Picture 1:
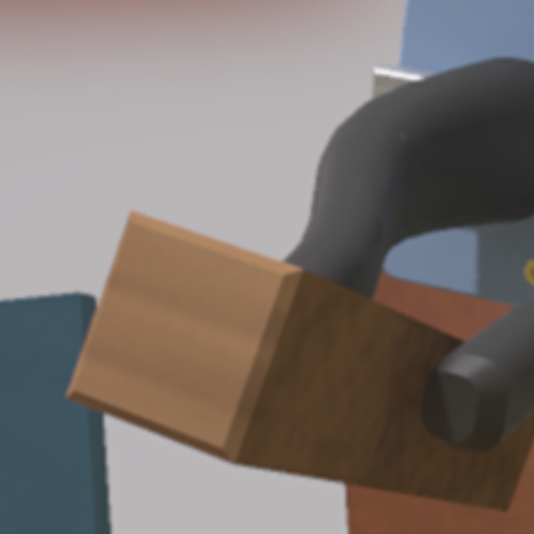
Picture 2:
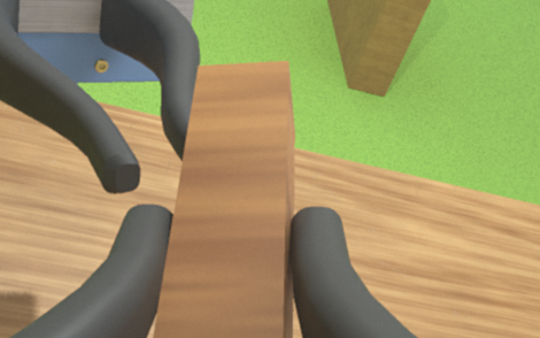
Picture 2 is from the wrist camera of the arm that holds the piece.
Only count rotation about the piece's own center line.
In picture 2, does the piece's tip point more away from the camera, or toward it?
away
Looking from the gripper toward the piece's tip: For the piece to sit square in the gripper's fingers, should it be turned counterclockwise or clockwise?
clockwise
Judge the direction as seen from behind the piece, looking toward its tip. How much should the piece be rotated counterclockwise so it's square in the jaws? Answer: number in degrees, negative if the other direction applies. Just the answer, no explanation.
-6
